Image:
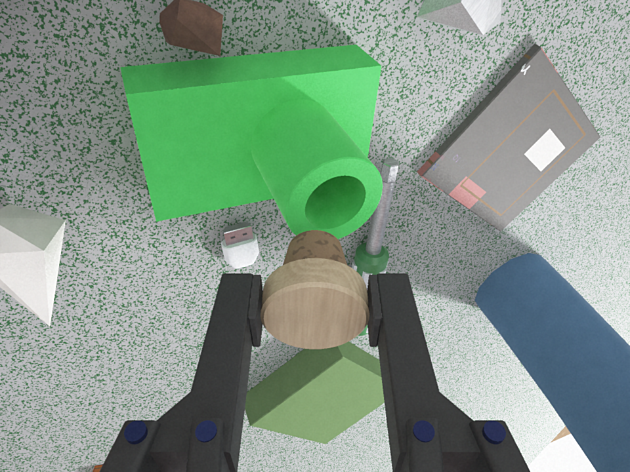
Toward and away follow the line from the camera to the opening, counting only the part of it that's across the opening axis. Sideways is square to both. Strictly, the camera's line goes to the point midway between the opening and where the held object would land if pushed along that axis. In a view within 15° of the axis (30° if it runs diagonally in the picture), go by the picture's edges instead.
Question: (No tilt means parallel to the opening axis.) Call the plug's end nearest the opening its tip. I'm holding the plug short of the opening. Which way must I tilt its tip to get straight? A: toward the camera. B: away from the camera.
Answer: A
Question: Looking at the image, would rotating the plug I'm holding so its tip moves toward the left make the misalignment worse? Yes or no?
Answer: No
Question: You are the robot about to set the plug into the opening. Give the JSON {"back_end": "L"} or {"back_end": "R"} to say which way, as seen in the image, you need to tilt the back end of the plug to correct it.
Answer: {"back_end": "R"}
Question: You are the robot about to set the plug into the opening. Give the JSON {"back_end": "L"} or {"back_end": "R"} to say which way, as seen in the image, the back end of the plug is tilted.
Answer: {"back_end": "L"}
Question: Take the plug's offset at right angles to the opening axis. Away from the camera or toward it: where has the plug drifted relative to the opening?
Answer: Away from it
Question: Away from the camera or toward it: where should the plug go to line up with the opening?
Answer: Toward it
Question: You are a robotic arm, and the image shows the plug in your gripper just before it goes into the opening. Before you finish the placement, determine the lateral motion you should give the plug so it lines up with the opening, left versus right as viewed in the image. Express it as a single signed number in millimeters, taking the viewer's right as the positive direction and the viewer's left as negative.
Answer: +14 mm
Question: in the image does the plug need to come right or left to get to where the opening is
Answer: right
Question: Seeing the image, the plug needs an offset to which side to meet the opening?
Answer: The right
